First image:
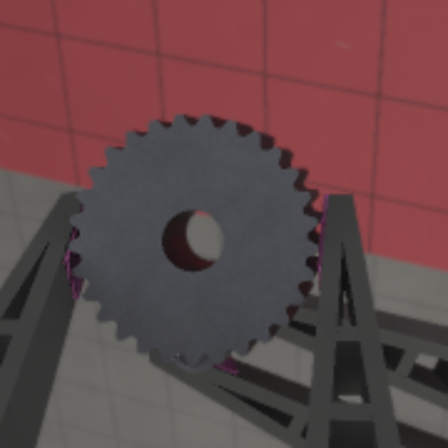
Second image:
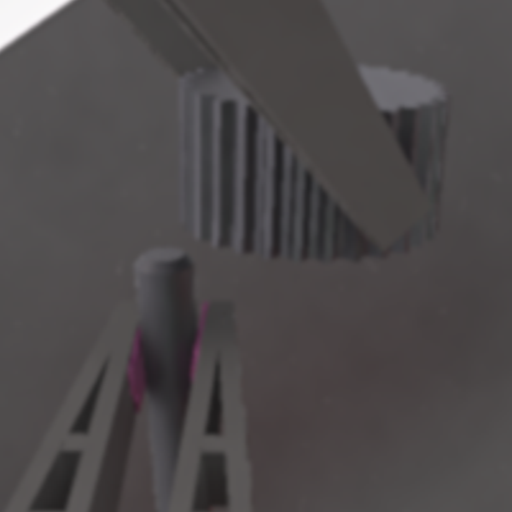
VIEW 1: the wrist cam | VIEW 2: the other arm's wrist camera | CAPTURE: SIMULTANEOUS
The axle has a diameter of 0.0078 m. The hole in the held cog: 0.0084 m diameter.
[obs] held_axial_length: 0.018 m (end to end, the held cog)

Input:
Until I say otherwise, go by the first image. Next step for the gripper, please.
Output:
Swing the held cog's back end 4° down in the image, pivoting on its leading end. Move the held cog 4.1 mm left and 19.0 mm down in the image. Then slide it straight on.
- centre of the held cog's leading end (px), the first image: (214, 233)
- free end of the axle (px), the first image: (192, 350)
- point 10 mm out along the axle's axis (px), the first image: (179, 366)
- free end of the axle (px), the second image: (163, 254)
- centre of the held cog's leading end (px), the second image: (308, 219)
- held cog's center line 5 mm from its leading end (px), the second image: (310, 183)
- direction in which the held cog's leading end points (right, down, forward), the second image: [-0.04, 0.91, 0.41]
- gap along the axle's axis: 3.1 mm
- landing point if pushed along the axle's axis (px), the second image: (309, 242)
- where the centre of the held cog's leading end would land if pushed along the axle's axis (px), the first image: (217, 230)
